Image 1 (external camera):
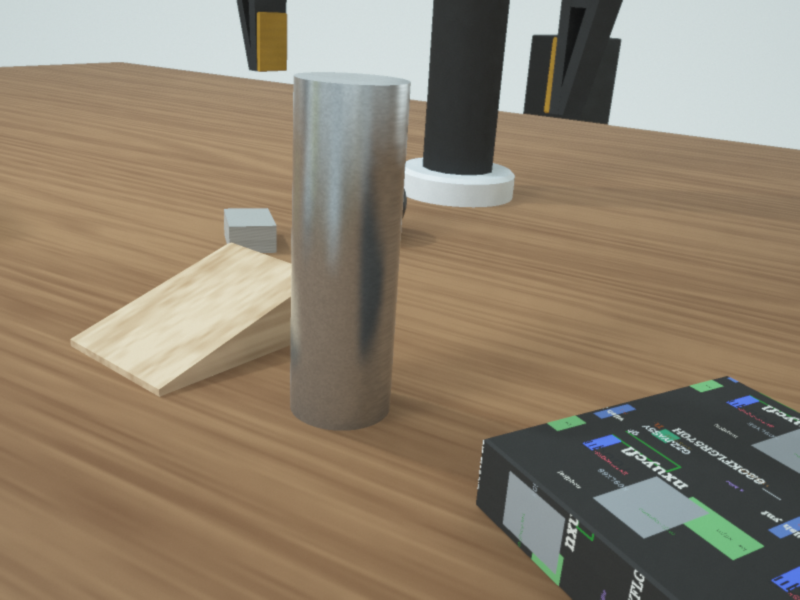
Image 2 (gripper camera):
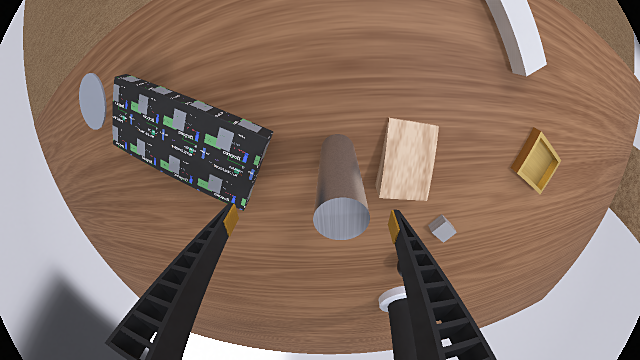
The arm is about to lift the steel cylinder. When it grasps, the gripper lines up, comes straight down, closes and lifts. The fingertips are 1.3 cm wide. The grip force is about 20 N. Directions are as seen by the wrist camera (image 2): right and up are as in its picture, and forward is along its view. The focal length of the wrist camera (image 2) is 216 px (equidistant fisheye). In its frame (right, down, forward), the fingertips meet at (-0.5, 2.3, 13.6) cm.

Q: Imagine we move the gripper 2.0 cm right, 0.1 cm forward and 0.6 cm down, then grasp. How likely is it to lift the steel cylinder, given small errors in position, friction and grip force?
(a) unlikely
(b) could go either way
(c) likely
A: b

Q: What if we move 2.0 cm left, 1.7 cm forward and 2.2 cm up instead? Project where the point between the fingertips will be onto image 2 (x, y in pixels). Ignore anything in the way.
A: (284, 181)

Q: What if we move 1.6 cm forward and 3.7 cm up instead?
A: (312, 159)

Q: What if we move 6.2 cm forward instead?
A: (314, 204)

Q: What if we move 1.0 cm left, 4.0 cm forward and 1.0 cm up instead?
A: (301, 195)
